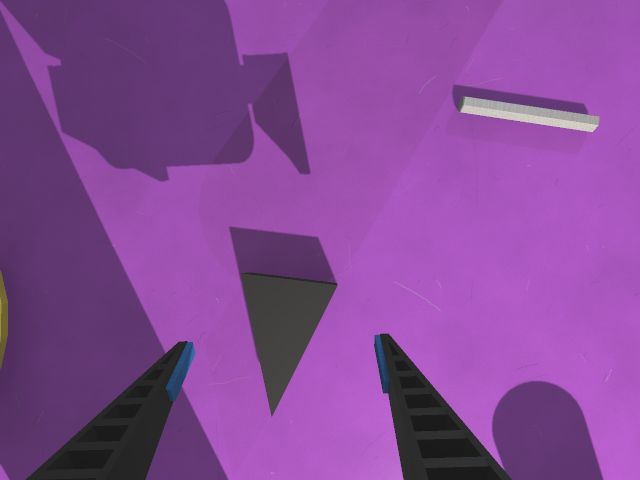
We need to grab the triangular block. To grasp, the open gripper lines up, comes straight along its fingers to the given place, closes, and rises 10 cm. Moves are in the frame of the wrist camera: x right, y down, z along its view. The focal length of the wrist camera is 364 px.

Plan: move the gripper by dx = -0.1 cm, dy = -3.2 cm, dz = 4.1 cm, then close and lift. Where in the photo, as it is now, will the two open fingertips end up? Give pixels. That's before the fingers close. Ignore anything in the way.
[220, 258] and [359, 252]

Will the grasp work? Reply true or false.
false
